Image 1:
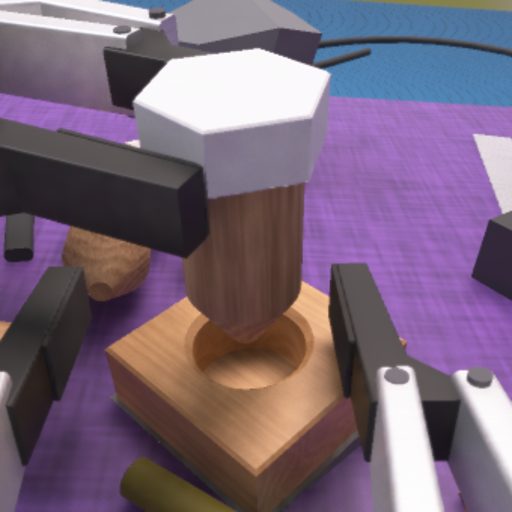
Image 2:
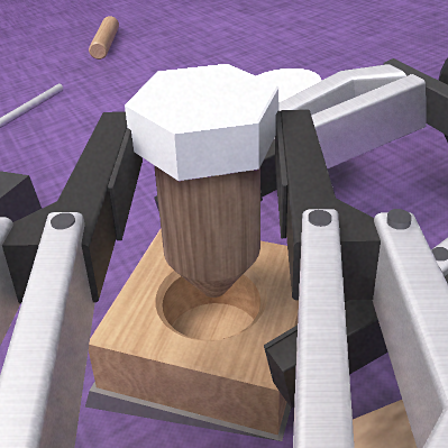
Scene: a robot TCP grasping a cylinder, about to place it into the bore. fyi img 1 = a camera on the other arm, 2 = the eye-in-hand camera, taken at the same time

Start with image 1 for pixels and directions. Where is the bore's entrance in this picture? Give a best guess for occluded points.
(248, 340)
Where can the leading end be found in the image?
(245, 333)
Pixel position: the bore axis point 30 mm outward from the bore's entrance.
(244, 249)
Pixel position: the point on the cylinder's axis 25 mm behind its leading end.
(242, 257)
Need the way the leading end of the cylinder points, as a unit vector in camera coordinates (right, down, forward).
[0.03, 0.74, 0.67]
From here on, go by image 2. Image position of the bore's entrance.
(211, 296)
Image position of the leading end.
(214, 289)
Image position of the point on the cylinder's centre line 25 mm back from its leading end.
(210, 224)
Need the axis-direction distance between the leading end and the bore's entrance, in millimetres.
3.3
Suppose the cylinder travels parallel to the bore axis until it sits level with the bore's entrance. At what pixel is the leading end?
(214, 297)
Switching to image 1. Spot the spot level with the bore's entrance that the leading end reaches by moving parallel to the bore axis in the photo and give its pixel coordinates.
(246, 342)
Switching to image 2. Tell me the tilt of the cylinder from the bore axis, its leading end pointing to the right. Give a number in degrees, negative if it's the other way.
0
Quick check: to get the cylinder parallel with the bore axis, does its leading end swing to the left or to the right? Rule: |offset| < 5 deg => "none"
none
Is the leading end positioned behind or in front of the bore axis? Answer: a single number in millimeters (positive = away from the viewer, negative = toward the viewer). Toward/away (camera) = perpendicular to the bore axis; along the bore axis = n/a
-0.3
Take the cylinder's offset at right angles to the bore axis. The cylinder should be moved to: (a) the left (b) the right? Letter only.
a
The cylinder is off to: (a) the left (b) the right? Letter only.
b
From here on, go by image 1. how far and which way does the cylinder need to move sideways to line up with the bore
0.8 mm right
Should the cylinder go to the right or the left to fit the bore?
It should go to the right.
